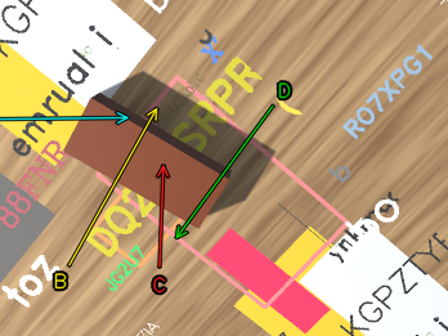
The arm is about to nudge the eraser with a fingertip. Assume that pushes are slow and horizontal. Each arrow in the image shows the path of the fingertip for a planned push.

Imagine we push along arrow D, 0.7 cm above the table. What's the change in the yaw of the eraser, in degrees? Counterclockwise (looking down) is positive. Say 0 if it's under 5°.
-55
